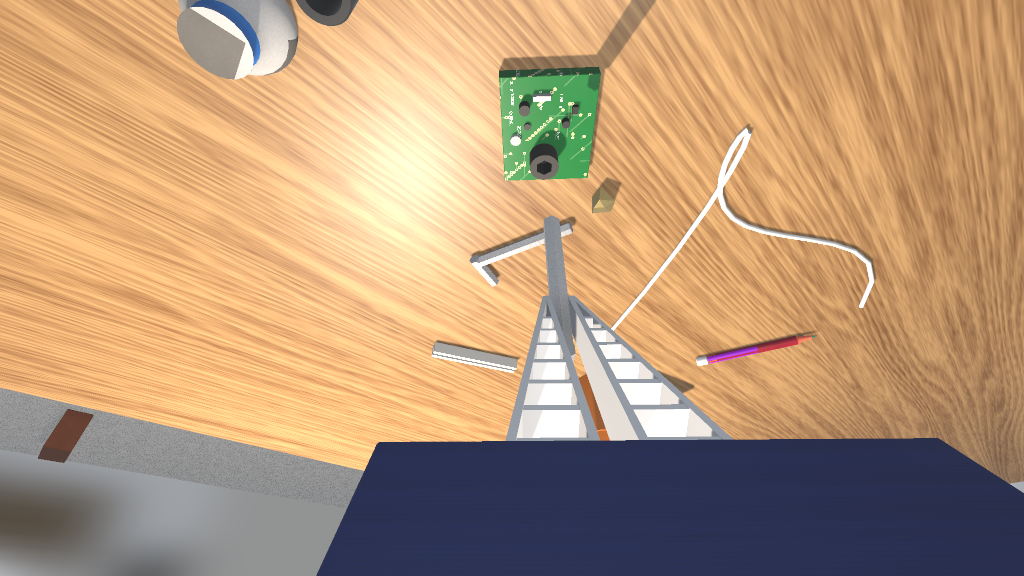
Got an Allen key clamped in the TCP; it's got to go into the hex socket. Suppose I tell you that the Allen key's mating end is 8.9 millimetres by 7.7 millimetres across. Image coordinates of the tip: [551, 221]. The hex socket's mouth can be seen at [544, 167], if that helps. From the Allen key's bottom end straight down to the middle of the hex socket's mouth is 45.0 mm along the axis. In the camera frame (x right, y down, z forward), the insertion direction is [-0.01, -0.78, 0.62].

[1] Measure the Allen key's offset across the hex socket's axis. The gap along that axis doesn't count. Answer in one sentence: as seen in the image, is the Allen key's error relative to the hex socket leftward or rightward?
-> Its error is rightward.
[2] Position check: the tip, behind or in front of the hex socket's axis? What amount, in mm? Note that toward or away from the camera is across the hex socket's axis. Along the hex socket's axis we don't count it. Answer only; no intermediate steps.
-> 0 mm
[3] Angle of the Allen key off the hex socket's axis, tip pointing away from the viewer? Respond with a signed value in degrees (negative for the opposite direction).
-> 0
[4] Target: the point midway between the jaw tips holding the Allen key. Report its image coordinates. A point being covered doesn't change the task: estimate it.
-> [558, 306]
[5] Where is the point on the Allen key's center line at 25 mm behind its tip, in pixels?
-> [554, 257]
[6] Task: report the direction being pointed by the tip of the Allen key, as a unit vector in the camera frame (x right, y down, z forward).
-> [-0.01, -0.78, 0.62]
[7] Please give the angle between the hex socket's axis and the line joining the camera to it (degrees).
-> 36
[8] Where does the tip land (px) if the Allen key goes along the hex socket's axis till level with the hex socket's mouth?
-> [545, 167]
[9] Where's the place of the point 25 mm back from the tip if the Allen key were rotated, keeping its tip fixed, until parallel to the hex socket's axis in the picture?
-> [554, 257]
